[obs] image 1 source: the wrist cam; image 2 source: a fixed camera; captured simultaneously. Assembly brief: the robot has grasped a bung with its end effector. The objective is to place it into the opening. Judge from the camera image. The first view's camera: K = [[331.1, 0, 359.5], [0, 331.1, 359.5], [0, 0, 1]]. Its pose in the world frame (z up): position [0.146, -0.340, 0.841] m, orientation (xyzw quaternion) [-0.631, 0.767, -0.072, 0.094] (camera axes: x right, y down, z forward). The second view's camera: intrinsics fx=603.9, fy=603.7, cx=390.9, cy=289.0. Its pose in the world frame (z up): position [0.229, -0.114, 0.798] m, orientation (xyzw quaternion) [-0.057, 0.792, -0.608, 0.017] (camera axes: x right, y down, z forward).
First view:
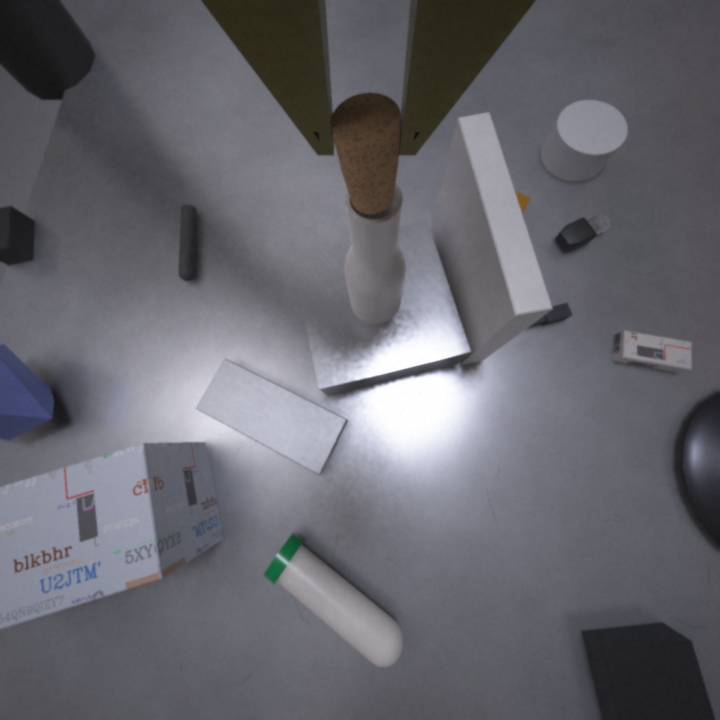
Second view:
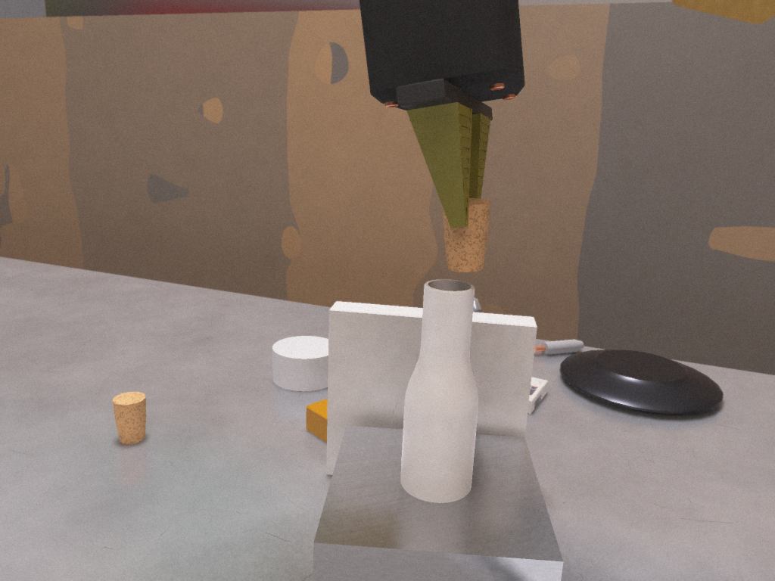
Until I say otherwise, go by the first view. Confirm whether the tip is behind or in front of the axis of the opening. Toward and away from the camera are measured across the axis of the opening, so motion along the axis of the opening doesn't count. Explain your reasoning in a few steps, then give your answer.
The first view: tip at (372, 196), opening at (373, 198)
The second view: tip at (465, 267), opening at (449, 285)
Let g be the gap along the axis, d the offset away from the first view's camera, and s the offset to the right in the first view
s ≈ -0.6 mm
In the first view it looks 0.6 mm out along the axis: 0.63 g + 0.77 d = 0.6
In the second view it looks 7.5 mm out along the axis: 0.97 g + 0.04 d + 0.24 s = 7.5
Solving: g = 8.1 mm, d = -5.9 mm
So: in front
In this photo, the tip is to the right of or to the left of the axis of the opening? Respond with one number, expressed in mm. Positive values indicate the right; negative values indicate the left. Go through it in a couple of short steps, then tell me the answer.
Tip at (372, 196), opening at (373, 198)
Gap along the axis ≈ 8.2 mm
Pushed straight in, it lands at (372, 212)
Its miss has a component of 1.6 px to the left
Scale that way ≈ 2.77 px/mm
Offset = 1.6 / 2.77 = 0.6 mm
So: -0.6
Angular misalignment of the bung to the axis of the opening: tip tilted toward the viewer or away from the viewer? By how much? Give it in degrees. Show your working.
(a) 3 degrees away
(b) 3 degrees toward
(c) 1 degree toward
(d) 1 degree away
If it were straight, the bung would be seen about 40° from end-on
It's seen about 43° from end-on
Its tail end leans 43 - 40 = 3° away from the viewer, so its tip points toward the viewer
So: b
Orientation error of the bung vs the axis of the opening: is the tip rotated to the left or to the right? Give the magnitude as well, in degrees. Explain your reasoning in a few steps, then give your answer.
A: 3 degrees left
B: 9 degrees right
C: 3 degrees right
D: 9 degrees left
Tip at (372, 196)
20 mm back along its center line: (367, 142)
If it were straight, that would be at (370, 145)
The difference has a component of 3.2 px to the left
At about 3.61 px/mm, that's 3.2 / 3.61 = 0.9 mm
Its tail end leans asin(0.9 / 20) = 3° that way, so its tip points to the right
So: C
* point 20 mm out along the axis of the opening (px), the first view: (372, 151)
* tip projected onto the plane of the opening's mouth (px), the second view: (463, 287)
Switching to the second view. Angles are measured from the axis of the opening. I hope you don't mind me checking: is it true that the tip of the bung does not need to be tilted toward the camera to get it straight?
No
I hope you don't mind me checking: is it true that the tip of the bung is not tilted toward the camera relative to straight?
Yes
